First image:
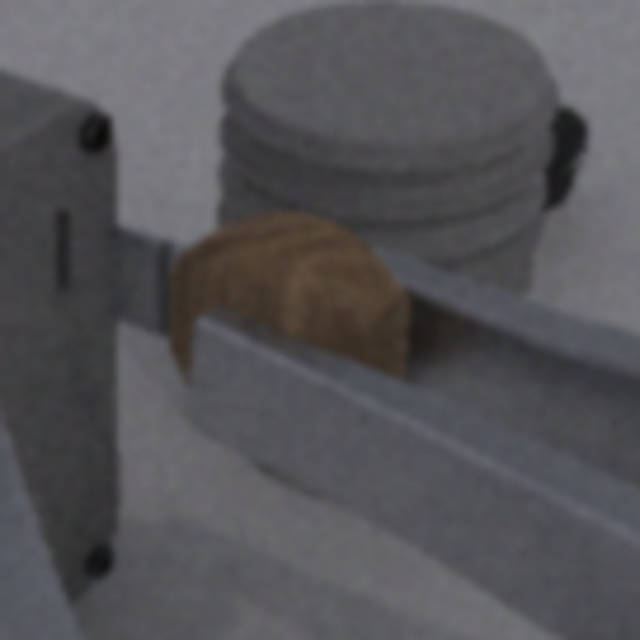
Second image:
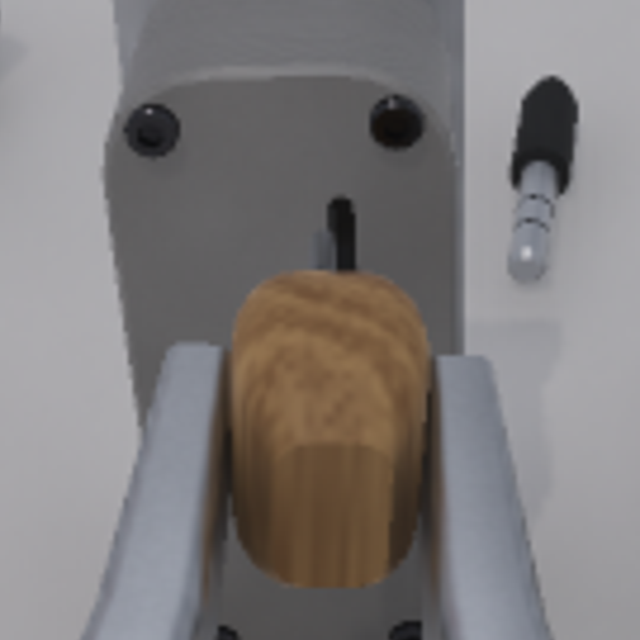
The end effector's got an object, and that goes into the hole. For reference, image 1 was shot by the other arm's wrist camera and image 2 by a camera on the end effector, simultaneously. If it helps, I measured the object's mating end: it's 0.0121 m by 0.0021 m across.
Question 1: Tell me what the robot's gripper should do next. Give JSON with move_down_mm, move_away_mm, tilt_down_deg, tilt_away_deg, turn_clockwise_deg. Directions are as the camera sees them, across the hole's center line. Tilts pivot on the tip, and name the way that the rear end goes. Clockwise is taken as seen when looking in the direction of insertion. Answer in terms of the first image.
{"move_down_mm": 0.4, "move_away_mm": 2.6, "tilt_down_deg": 4, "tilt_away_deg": 0, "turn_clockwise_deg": -5}

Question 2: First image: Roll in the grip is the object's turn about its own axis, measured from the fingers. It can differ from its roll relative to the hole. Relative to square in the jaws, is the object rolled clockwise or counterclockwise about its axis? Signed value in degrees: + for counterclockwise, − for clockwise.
0
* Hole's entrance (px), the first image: (63, 253)
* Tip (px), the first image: (111, 271)
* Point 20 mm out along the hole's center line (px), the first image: (203, 314)
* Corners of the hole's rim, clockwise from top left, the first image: (55, 214), (69, 205), (70, 291), (57, 300)
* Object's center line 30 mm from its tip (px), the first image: (349, 349)
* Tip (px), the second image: (321, 284)
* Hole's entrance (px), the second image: (342, 252)
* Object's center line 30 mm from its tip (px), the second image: (330, 485)
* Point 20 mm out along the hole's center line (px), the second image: (338, 377)
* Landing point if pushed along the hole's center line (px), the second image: (323, 235)
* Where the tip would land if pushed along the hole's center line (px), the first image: (53, 246)

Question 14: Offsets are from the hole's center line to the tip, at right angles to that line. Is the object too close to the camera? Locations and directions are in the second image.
Yes.

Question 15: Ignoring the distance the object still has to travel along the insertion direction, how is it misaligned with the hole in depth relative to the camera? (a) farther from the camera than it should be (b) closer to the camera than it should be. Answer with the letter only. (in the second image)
b
